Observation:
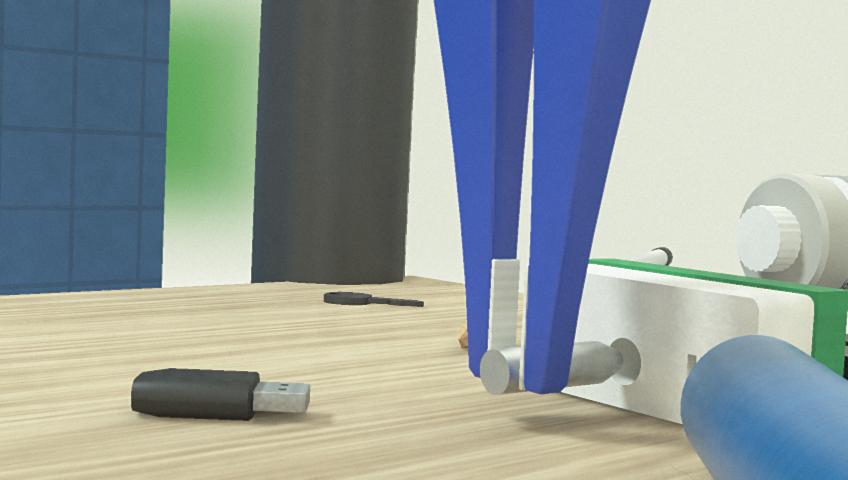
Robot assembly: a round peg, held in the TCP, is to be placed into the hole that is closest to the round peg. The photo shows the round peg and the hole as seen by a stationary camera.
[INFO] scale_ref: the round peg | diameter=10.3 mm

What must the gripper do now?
It's lined up and straight, so guide it straight in.
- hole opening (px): [623, 361]
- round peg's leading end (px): [614, 360]
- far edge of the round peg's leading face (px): [606, 361]
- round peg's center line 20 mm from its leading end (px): [553, 366]
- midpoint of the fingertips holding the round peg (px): [516, 384]
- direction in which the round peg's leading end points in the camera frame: [0.80, -0.01, 0.60]
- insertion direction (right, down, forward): [0.80, -0.01, 0.60]
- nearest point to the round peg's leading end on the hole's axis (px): [614, 362]
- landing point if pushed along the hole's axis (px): [623, 359]
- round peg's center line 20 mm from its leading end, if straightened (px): [553, 366]
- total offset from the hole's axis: 0 mm
